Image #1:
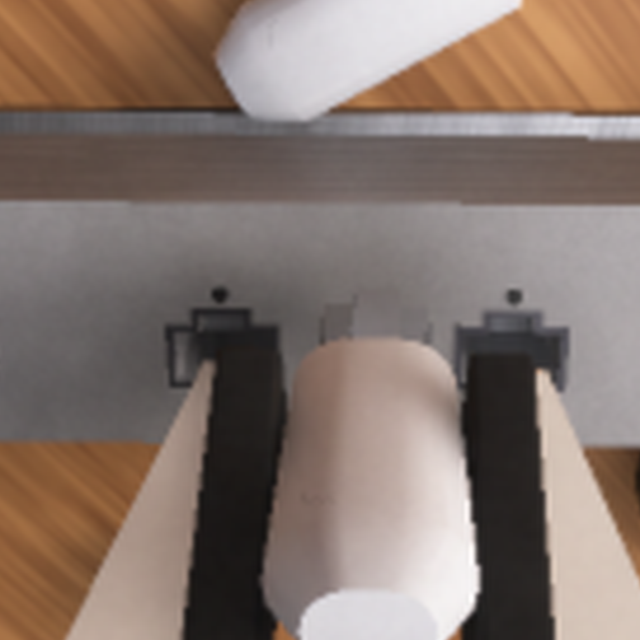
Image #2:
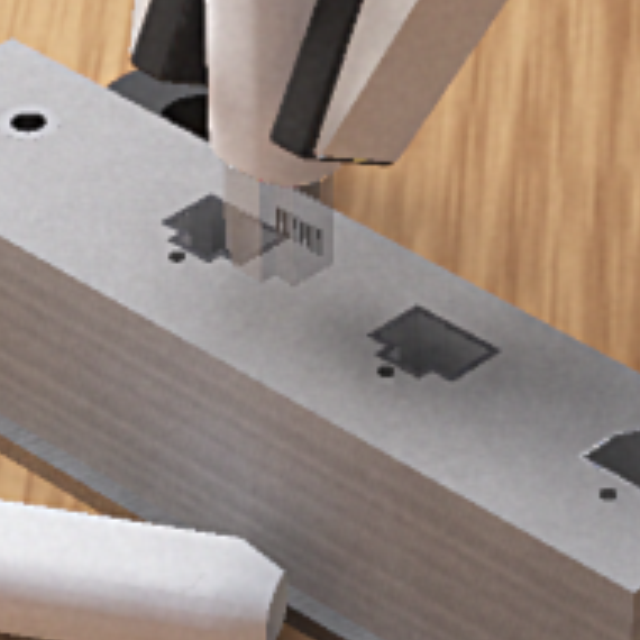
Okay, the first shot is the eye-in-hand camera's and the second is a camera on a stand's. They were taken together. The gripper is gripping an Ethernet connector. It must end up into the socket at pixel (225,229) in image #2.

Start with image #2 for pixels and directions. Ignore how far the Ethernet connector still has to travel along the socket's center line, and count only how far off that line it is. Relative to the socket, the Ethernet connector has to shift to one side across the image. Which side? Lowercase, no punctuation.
left

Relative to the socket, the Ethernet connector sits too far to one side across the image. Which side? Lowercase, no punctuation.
right

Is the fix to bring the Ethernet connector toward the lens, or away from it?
Away from the lens, 17 mm.

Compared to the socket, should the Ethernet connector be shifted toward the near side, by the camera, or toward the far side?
Toward the far side, 17 mm.

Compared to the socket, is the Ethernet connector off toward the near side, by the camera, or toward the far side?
Toward the near side, 17 mm.
